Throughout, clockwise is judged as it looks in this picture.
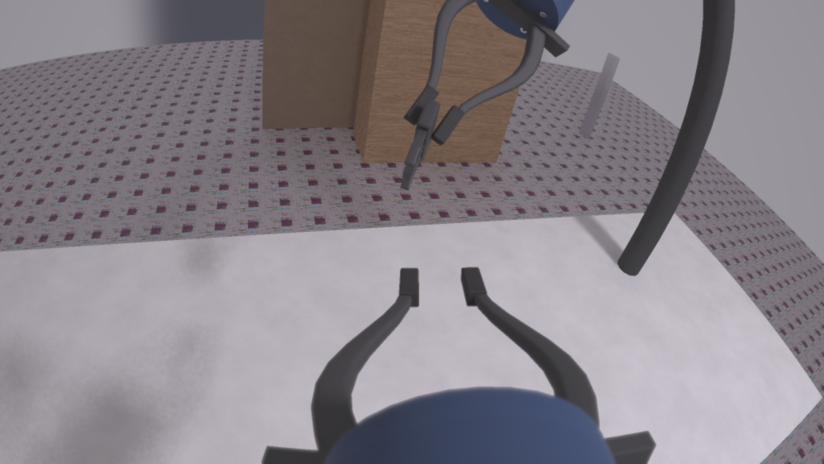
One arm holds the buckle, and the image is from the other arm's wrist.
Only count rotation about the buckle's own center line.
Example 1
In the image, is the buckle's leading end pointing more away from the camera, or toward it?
Toward
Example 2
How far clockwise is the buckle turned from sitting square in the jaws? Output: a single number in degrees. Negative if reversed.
-20
